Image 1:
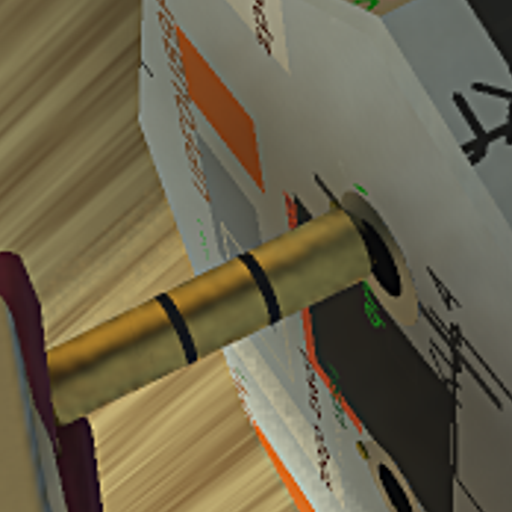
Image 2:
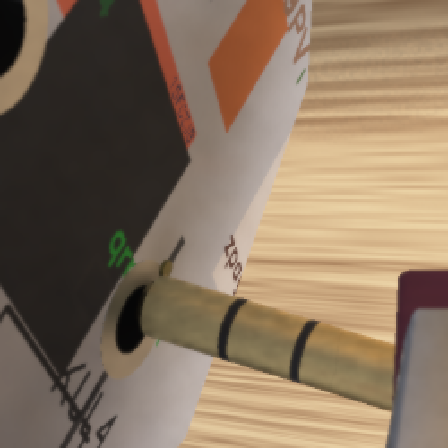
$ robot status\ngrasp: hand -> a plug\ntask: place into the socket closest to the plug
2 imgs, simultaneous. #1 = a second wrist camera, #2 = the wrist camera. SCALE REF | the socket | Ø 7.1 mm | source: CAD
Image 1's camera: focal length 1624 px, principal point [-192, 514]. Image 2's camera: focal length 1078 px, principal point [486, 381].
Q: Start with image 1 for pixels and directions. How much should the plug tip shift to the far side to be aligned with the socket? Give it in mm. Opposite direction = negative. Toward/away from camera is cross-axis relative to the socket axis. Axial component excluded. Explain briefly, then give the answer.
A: Image 1: tip at [362, 237], socket at [379, 258]
Image 2: tip at [148, 303], socket at [134, 319]
Let g be the gap along the axis, d the offset away from image 1's camera, and s the offset downward in image 1
s ≈ -2.2 mm
In image 1 it looks 0.5 mm out along the axis: 0.96 g + 0.28 d = 0.5
In image 2 it looks -1.9 mm across the axis (down is positive): -0.88 d + 0.48 s = -1.9
Solving: g = 0.2 mm, d = 1.0 mm
Final answer: -1.0

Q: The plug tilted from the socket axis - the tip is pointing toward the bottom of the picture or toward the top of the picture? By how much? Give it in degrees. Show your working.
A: Tip at [362, 237]
20 mm back along its center line: [141, 345]
If it were straight, that would be at [143, 347]
The difference has a component of 2.5 px toward the top of the picture
At about 11.96 px/mm, that's 2.5 / 11.96 = 0.2 mm
Its rear end leans asin(0.2 / 20) = 1° that way, so its tip points toward the bottom of the picture
Final answer: down, 1°

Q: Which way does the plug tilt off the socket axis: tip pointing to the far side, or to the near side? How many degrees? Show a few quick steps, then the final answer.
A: If it were straight, the plug would be seen about 74° from end-on
It's seen about 74° from end-on
Its rear end leans 74 - 74 = 0°
Final answer: 0°

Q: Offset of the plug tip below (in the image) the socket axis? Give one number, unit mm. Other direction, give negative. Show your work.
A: Tip at [362, 237], socket at [379, 258]
Gap along the axis ≈ 0.2 mm
Pushed straight in, it lands at [363, 236]
Its miss has a component of 26.3 px toward the top of the picture
Scale that way ≈ 12.16 px/mm
Offset = 26.3 / 12.16 = 2.2 mm
Final answer: -2.2
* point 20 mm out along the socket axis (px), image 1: [158, 369]
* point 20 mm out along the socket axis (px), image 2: [324, 379]
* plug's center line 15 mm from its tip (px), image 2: [288, 346]
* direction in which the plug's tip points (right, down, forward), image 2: [-0.95, -0.29, 0.11]
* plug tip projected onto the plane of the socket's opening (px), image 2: [146, 302]
